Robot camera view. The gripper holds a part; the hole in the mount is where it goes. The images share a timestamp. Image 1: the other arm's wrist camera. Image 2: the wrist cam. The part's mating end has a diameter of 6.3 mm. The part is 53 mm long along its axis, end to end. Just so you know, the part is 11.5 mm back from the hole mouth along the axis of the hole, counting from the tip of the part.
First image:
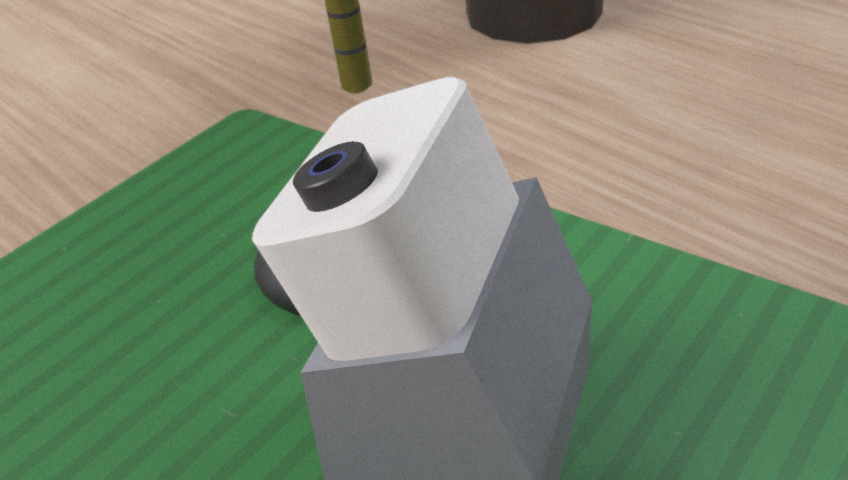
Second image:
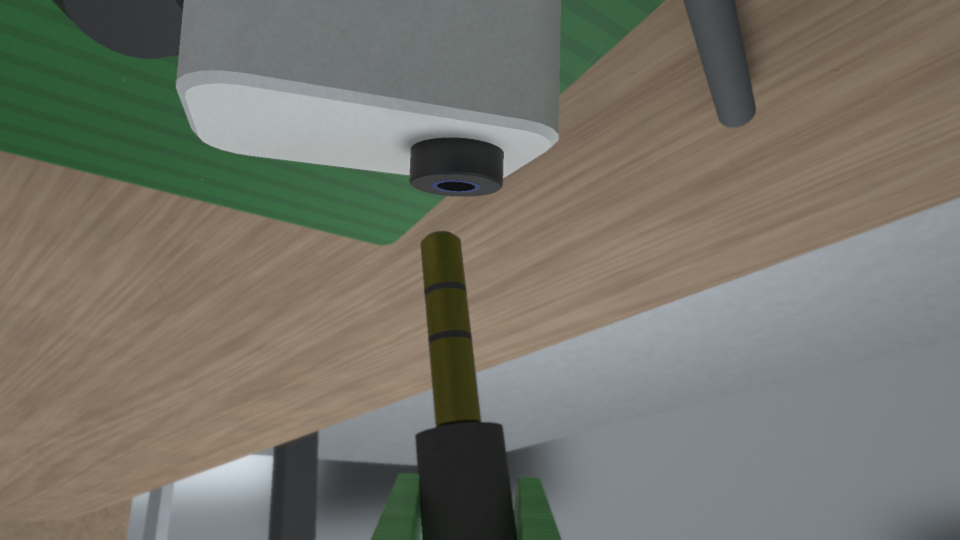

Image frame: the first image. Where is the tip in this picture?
(357, 88)
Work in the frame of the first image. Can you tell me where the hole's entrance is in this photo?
(327, 163)
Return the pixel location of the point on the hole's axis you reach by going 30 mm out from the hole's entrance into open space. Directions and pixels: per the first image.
(254, 34)
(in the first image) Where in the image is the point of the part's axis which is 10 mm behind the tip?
(349, 42)
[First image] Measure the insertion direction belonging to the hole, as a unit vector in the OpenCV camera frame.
[0.42, 0.78, 0.45]
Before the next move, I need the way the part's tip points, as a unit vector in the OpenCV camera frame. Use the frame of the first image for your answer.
[0.12, 0.77, 0.62]
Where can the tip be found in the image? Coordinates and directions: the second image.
(440, 237)
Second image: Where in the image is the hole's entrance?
(456, 186)
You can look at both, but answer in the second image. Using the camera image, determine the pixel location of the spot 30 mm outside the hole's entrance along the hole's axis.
(449, 353)
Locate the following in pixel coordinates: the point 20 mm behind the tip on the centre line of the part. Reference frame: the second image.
(452, 360)
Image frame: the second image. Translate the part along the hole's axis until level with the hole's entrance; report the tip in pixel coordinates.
(443, 166)
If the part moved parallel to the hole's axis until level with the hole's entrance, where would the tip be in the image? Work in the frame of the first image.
(383, 136)
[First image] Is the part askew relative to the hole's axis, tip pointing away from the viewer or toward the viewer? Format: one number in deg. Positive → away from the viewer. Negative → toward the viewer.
13
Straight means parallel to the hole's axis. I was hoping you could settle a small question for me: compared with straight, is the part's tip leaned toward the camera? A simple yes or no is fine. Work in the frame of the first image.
No
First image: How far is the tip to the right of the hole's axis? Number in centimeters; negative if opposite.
1.27
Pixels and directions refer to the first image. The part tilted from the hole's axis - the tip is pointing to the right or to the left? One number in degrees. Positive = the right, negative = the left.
-15
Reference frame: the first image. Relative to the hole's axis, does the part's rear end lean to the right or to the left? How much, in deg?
right, 15°
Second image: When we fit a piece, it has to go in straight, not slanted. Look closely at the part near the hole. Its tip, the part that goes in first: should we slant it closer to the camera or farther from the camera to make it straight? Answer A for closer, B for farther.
A
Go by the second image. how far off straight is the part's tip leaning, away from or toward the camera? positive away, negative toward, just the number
+19°
